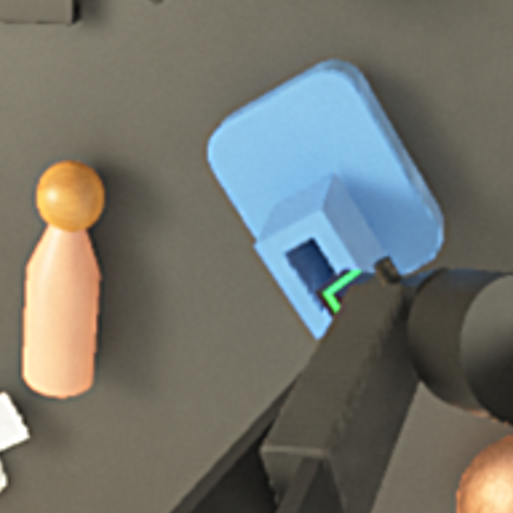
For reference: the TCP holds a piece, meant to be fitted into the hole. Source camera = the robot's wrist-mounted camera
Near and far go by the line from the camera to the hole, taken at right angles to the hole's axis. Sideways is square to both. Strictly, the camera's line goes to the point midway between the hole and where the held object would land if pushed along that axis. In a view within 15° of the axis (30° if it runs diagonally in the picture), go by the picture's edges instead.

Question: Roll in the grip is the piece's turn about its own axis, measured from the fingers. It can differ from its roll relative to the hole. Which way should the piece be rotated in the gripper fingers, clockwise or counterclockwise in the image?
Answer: Clockwise
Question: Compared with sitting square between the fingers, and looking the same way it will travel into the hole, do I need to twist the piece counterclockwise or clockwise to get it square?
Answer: clockwise
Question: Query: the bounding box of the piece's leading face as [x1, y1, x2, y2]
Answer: [318, 290, 347, 325]
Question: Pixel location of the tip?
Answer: (333, 308)
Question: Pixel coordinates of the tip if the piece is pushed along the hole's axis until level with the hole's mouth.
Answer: (341, 274)
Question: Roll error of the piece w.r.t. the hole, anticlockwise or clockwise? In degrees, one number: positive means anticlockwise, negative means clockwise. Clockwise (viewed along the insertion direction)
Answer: -1
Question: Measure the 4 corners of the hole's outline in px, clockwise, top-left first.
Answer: (284, 254), (313, 237), (351, 296), (322, 312)
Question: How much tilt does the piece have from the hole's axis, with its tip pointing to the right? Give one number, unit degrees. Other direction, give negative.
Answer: -21
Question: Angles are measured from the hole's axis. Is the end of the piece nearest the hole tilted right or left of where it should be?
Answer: left
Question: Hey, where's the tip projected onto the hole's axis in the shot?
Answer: (308, 309)
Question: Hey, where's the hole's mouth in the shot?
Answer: (318, 275)
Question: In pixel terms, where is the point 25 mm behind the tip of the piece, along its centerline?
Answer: (384, 320)
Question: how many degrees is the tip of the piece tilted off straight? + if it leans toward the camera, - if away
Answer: -28°
